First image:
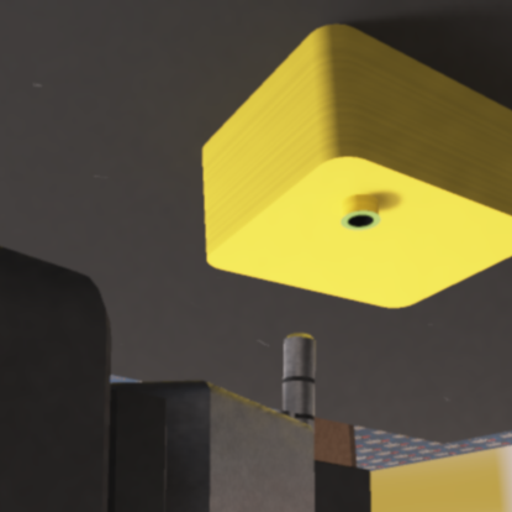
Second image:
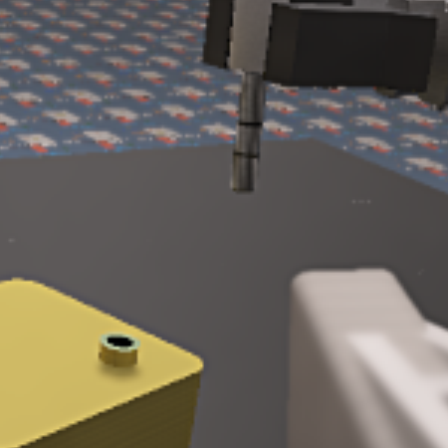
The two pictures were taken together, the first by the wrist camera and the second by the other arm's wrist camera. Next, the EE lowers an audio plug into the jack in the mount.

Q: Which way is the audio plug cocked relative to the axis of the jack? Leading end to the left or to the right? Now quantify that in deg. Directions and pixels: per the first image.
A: 5 degrees right

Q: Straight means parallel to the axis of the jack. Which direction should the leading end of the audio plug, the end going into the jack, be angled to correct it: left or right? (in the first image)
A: left

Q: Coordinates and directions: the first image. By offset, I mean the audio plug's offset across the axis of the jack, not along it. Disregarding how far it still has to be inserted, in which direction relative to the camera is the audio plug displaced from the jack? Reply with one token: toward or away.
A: toward

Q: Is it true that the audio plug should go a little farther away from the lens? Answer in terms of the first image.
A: Yes

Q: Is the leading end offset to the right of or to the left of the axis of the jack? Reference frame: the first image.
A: Left

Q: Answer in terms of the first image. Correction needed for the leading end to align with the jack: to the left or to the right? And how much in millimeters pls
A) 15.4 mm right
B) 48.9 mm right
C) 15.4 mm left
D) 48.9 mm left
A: A

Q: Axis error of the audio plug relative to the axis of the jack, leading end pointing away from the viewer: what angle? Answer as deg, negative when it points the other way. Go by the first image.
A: -3
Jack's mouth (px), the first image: (360, 220)
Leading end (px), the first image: (299, 336)
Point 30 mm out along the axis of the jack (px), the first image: (370, 337)
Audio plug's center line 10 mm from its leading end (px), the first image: (299, 384)
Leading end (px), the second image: (242, 191)
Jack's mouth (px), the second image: (120, 341)
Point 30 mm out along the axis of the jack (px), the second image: (136, 224)
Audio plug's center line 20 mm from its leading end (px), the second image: (251, 110)
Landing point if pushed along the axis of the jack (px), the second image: (220, 330)
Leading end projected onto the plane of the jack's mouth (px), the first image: (289, 169)
